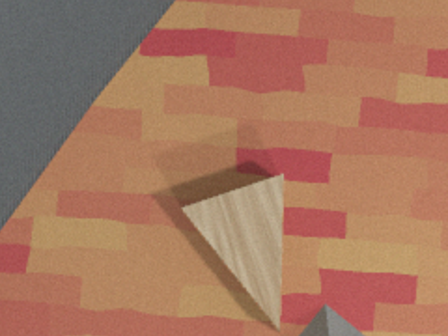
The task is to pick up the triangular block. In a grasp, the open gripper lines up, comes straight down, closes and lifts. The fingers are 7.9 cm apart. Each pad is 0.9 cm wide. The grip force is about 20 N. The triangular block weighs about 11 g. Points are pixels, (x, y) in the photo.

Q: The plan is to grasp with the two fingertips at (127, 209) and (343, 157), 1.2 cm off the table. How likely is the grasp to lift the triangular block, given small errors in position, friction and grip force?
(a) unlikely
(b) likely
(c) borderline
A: c
